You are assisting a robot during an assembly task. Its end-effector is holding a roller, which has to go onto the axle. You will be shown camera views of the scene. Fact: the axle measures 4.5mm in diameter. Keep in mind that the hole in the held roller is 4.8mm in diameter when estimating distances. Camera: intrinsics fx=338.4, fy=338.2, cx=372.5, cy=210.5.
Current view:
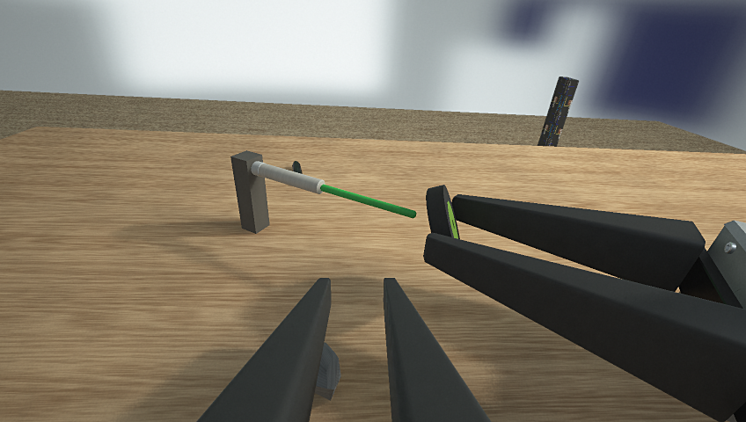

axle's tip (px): (415,215)
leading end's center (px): (436,227)
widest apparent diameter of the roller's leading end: 81 px
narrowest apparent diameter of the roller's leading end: 12 px
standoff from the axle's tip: 13 mm
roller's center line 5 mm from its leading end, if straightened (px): (445,230)
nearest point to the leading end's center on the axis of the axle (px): (437,221)
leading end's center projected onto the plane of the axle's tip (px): (414,221)
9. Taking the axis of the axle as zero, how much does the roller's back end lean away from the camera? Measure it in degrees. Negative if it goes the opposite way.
1
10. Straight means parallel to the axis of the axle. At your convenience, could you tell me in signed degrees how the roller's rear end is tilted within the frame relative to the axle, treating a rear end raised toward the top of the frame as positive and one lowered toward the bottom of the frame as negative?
+28°
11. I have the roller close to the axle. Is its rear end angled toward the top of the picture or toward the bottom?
Top
